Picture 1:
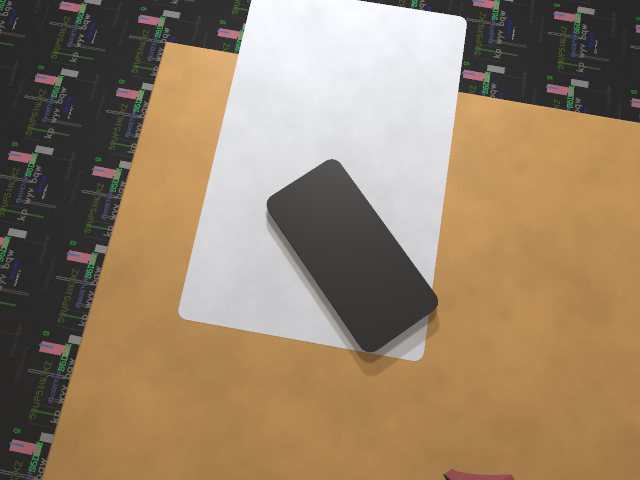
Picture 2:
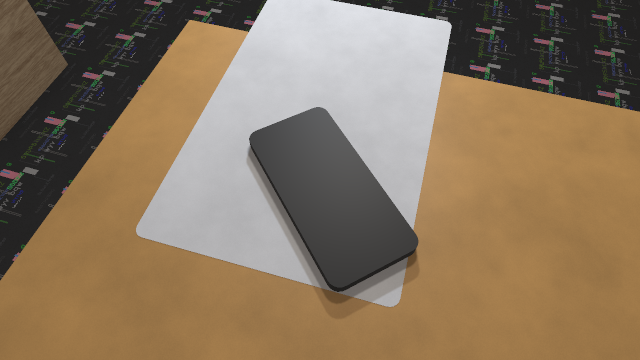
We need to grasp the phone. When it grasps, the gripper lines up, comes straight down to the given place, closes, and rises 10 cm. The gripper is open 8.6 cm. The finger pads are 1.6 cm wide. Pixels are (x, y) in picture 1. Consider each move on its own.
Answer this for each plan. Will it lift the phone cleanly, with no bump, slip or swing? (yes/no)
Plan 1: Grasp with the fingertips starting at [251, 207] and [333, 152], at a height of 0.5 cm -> no
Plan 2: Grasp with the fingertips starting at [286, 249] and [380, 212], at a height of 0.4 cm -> yes
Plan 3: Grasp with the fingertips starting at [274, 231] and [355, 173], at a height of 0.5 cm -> yes
